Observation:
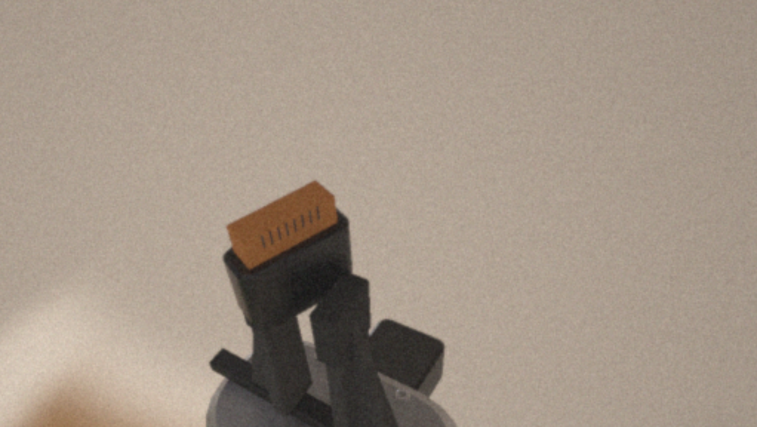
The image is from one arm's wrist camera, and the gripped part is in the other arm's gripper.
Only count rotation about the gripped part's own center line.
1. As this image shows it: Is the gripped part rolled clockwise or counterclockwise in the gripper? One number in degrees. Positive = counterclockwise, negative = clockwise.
-23

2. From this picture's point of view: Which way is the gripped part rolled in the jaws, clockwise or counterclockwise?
clockwise
